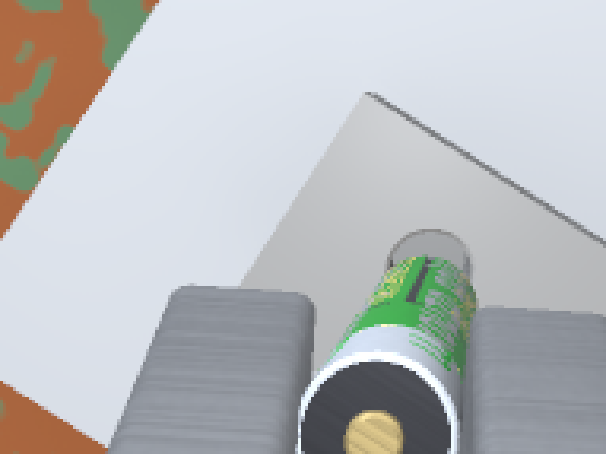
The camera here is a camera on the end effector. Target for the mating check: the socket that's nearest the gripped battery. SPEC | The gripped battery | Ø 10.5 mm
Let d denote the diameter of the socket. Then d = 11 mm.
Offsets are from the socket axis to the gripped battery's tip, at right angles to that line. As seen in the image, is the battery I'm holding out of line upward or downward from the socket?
upward
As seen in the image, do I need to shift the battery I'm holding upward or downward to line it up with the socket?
downward
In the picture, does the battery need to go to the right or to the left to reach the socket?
It needs to go to the right.
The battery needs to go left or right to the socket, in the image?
Right
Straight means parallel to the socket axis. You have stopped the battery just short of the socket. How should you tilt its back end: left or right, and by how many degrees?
Right, 4°
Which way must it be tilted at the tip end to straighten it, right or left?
left
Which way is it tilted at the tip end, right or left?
right
